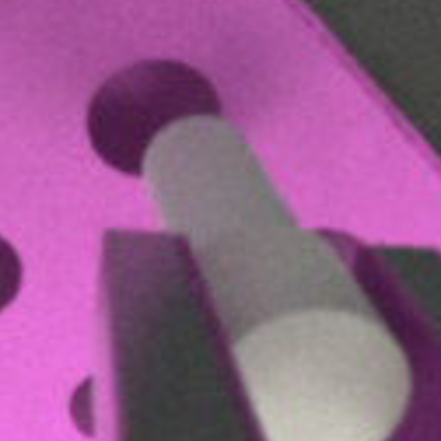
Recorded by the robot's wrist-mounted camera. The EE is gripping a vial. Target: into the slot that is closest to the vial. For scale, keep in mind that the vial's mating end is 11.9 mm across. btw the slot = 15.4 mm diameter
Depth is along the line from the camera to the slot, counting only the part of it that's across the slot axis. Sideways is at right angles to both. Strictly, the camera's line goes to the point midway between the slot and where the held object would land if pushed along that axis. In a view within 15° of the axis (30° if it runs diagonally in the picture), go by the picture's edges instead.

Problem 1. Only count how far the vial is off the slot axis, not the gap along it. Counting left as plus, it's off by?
-3.2 mm
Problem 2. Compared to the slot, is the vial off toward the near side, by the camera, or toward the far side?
Toward the far side, 4.6 mm.
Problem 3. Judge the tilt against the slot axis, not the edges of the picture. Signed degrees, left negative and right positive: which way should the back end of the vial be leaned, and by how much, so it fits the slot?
-3°
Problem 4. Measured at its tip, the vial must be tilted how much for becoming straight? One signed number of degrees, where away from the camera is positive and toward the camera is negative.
-7°
